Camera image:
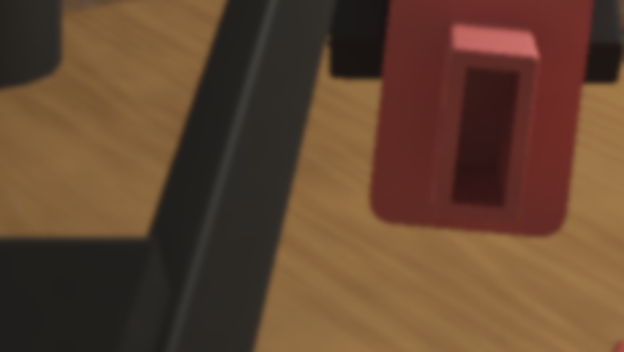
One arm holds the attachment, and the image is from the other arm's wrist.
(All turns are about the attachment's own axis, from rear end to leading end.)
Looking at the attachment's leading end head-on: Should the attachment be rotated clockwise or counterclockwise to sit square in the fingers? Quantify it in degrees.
counterclockwise, 5 deg
